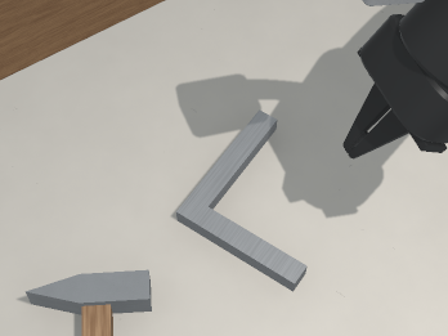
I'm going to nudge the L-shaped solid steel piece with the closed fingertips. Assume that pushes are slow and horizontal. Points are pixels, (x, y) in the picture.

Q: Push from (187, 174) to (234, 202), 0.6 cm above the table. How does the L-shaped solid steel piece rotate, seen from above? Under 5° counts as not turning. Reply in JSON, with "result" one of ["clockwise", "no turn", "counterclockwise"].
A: {"result": "no turn"}
